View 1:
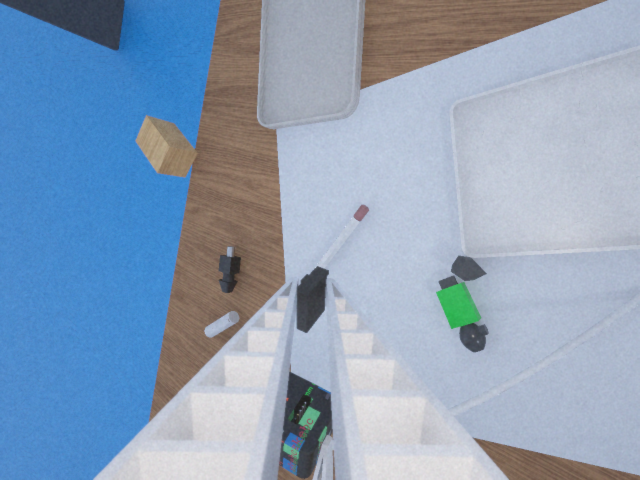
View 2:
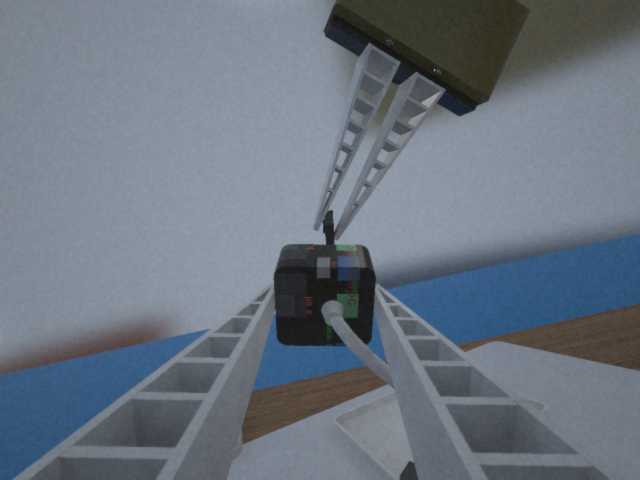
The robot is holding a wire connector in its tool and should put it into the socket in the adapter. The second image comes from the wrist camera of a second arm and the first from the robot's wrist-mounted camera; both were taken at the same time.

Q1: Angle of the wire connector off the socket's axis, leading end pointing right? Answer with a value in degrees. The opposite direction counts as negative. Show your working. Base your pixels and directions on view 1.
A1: Leading end at [311, 319]
20 mm back along its center line: [312, 282]
If it were straight, that would be at [315, 281]
The difference has a component of 2.7 px left
At about 2.58 px/mm, that's 2.7 / 2.58 = 1.0 mm
Its tail end leans asin(1.0 / 20) = 3° that way, so its leading end points right
Final answer: 3
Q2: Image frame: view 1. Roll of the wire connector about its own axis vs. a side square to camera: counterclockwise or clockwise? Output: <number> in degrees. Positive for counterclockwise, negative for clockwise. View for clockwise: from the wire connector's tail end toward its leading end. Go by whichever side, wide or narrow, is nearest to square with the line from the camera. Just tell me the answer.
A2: -29
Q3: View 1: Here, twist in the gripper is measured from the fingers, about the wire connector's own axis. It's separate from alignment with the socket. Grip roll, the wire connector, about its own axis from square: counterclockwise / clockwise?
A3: Clockwise
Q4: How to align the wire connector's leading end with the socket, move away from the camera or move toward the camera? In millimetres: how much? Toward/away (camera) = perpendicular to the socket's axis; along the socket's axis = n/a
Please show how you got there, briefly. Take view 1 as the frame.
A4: View 1: leading end at [311, 319], socket at [300, 408]
View 2: leading end at [330, 236], socket at [331, 282]
Let g be the gap along the axis, d the offset away from view 1's camera, and s the offset to the right in view 1
s ≈ 0.6 mm
In view 1 it looks 33.9 mm out along the axis: 0.55 g + 0.84 d = 33.9
In view 2 it looks 26.8 mm out along the axis: 0.48 g - 0.78 d - 0.39 s = 26.8
Solving: g = 59.1 mm, d = 1.7 mm
Final answer: Toward, 1.7 mm
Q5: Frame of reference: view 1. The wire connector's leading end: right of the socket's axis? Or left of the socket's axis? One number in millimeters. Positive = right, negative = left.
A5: 0.6
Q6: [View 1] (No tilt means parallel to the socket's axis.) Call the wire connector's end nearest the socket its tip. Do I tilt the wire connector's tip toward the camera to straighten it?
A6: Yes.
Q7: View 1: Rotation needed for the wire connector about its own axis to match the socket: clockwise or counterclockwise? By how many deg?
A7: Counterclockwise, 2 degrees
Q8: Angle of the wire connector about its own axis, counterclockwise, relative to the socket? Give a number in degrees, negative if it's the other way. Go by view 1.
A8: -2
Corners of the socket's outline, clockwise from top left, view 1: [303, 393], [313, 398], [297, 425], [287, 419]
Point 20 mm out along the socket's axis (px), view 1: [303, 383]
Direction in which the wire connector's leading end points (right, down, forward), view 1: [-0.03, 0.83, 0.56]
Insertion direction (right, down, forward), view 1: [-0.09, 0.85, 0.52]
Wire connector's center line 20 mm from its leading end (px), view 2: [328, 223]
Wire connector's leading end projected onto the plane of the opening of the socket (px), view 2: [331, 285]
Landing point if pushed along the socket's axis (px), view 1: [302, 405]
